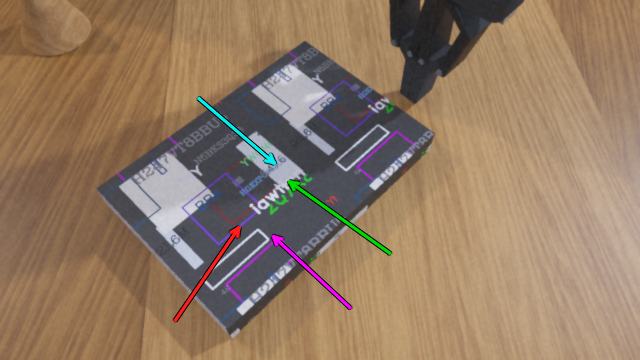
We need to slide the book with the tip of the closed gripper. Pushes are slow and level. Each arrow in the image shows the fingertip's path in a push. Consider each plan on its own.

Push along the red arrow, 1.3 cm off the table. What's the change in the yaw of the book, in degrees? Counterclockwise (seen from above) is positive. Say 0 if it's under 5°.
0

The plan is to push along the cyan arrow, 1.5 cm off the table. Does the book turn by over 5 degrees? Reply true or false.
false

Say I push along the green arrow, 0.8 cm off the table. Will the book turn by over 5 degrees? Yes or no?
No
